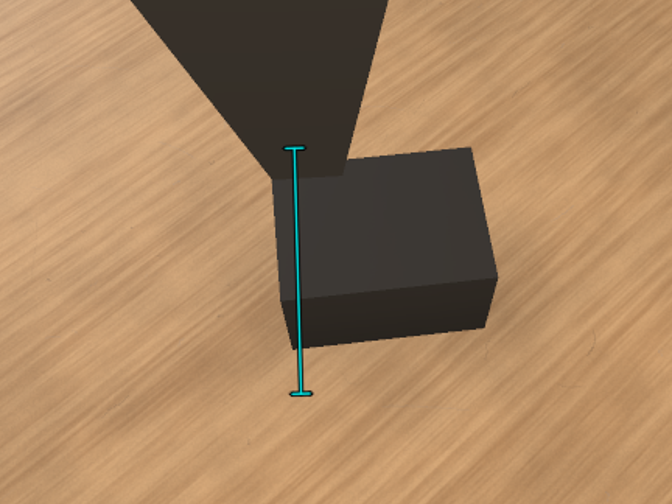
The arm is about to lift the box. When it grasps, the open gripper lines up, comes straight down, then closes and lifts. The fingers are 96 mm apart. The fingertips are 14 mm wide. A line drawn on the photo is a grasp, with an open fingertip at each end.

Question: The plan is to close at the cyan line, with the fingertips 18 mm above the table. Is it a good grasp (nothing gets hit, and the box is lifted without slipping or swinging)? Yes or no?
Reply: Yes
